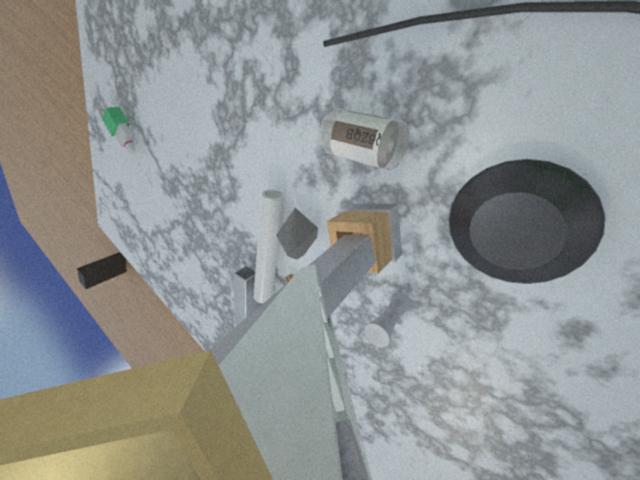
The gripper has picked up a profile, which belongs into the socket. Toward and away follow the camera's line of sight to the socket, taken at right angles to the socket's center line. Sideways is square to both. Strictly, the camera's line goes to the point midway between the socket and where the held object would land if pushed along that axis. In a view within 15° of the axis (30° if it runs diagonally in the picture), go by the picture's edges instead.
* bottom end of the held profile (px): (359, 249)
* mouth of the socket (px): (351, 247)
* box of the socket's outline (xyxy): [335, 231, 368, 263]
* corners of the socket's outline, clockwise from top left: (335, 231), (364, 232), (368, 263), (340, 260)
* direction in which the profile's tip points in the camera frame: [0.54, -0.42, 0.73]
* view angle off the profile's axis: 39 degrees
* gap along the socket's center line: 1.9 mm
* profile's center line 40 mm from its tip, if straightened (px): (323, 277)
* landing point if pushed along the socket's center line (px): (360, 247)
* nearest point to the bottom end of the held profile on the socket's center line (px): (350, 248)

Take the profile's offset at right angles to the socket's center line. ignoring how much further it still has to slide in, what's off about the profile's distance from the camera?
it's too close

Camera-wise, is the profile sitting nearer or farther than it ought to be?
nearer

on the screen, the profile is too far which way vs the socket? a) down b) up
a

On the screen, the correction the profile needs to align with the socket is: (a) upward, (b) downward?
(a) upward

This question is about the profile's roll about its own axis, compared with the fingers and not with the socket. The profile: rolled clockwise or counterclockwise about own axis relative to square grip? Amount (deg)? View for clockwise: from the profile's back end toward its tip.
0 degrees

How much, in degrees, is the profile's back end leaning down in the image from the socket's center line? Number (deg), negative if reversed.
4

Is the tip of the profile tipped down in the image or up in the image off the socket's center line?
up

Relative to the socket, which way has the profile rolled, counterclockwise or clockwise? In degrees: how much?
counterclockwise, 5 degrees
